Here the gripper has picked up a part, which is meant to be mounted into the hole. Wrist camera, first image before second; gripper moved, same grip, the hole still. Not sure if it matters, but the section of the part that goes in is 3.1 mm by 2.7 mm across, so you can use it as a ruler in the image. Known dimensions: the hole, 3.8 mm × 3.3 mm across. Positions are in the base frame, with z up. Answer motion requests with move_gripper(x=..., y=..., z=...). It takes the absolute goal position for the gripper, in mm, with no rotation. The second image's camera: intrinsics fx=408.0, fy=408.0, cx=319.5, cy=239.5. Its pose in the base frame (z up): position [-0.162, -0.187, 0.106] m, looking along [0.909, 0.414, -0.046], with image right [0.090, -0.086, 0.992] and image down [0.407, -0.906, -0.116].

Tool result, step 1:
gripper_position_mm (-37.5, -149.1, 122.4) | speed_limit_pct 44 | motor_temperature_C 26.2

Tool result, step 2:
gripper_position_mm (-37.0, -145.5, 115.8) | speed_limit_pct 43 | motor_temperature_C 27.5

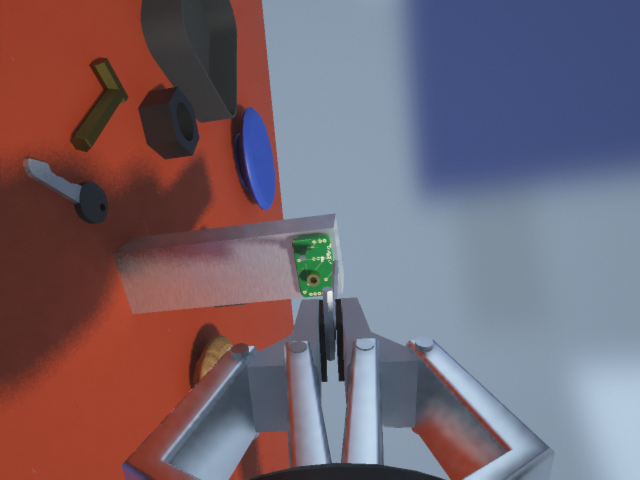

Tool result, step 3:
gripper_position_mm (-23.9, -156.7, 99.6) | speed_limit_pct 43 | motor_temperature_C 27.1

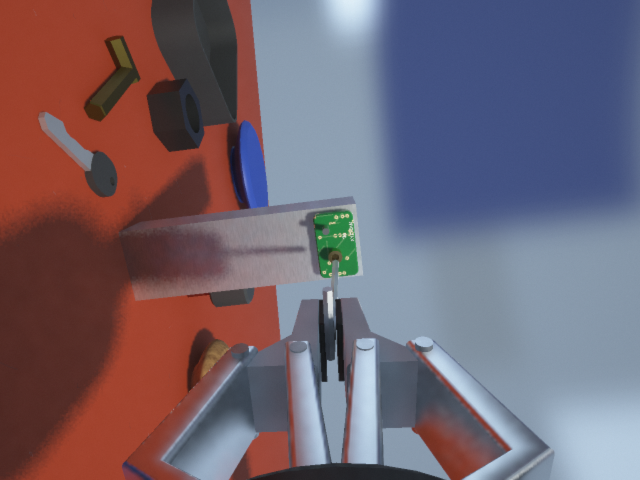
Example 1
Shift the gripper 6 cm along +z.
move_gripper(x=-23.9, y=-156.7, z=159.6)
